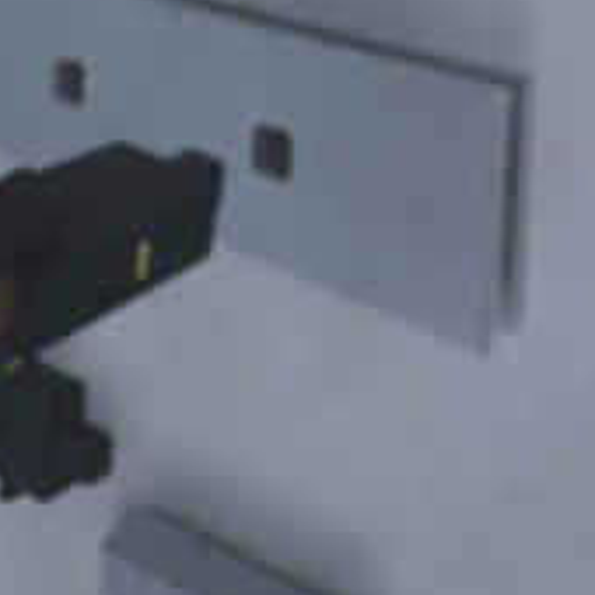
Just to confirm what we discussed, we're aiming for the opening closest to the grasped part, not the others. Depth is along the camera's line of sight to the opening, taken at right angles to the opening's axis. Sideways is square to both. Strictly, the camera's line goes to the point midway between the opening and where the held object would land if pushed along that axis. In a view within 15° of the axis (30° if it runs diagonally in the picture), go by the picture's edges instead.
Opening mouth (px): (271, 152)
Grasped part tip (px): (204, 177)
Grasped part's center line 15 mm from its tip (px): (128, 212)
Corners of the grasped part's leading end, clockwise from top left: (188, 144), (228, 161), (221, 212), (181, 193)
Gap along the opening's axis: 19 mm
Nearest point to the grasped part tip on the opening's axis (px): (182, 188)
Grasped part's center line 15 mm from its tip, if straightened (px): (121, 210)
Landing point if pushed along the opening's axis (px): (292, 142)

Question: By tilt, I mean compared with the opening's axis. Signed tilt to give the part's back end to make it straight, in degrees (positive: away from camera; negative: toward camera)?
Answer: +4°

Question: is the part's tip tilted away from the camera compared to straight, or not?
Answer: yes

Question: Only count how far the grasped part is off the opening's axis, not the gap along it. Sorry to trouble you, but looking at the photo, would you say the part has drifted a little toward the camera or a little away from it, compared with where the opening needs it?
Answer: toward

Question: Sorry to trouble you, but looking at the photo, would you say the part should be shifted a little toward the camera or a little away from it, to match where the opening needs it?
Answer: away
